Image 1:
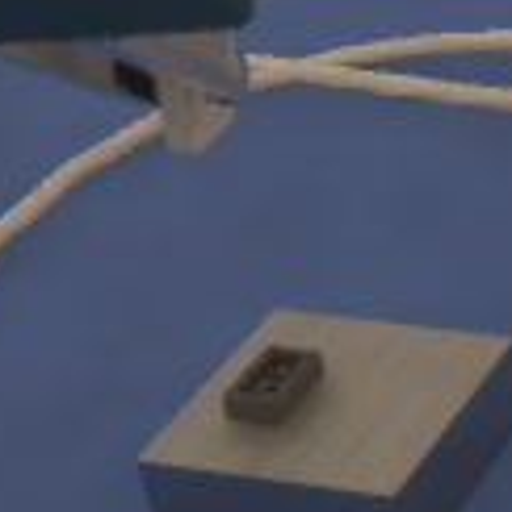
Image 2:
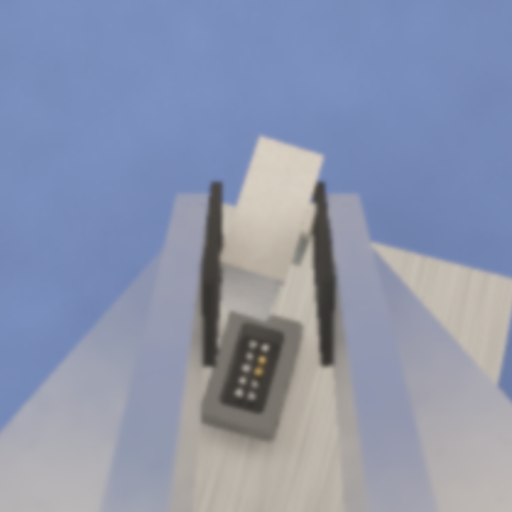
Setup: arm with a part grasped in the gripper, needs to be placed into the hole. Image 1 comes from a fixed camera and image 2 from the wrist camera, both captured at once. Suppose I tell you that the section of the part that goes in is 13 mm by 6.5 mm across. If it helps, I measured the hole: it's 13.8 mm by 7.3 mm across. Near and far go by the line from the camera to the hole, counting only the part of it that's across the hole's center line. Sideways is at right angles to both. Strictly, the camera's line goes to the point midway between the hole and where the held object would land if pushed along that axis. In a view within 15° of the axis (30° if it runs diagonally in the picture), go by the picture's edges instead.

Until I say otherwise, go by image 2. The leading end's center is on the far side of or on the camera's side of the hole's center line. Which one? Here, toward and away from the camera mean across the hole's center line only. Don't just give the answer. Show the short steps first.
Image 2: leading end at (256, 262), hole at (252, 367)
Image 1: leading end at (201, 133), hole at (271, 373)
Let g be the gap along the axis, d the offset away from image 2's camera, and s the offset to the right in image 2
s ≈ 0.3 mm
In image 2 it looks 11.9 mm out along the axis: 0.29 g + 0.96 d = 11.9
In image 1 it looks 45.1 mm out along the axis: 0.84 g + 0.5 d - 0.2 s = 45.1
Solving: g = 56.6 mm, d = -4.7 mm
Answer: camera's side

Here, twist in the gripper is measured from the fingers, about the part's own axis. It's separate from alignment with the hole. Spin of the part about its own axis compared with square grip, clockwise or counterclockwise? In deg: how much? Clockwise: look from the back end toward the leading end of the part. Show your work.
Across its leading end, its midline runs from (229, 253) to (283, 270)
Square in the fingers, that would run from (228, 261) to (284, 262)
So it's rolled about 17° clockwise
Answer: 17° clockwise

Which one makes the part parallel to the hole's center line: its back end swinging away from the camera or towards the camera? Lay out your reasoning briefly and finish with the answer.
If it were straight, the part would be seen about 21° from end-on
It's seen about 19° from end-on
Its back end leans 21 - 19 = 2° towards the camera, so its leading end points away from the camera
Answer: away

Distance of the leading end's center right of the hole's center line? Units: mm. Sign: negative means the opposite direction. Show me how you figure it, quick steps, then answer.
Leading end at (256, 262), hole at (252, 367)
Gap along the axis ≈ 56.2 mm
Pushed straight in, it lands at (253, 396)
Its miss has a component of 2.0 px right
Scale that way ≈ 6.47 px/mm
Offset = 2.0 / 6.47 = 0.3 mm
Answer: 0.3

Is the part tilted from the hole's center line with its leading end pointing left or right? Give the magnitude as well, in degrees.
5° left
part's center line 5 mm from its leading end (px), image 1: (197, 110)
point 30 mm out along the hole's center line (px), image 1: (237, 242)
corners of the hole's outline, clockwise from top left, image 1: (272, 351), (305, 355), (269, 395), (236, 391)
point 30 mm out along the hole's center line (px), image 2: (253, 301)
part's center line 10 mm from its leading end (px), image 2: (265, 232)
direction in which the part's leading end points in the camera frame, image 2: [-0.11, 0.42, 0.90]
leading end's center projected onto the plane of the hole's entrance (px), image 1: (266, 386)

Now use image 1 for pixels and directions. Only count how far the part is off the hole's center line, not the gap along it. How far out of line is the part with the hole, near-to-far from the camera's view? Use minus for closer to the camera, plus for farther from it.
-4.3 mm

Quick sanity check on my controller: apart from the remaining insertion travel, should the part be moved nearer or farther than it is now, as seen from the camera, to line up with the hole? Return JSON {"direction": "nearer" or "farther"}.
{"direction": "farther"}

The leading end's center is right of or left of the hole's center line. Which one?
left

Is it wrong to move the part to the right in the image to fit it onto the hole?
No
